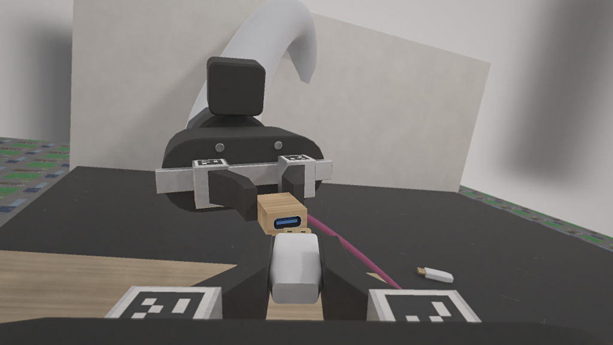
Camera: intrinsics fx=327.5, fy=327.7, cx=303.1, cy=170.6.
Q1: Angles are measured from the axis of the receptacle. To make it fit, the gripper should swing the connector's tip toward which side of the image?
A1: Left
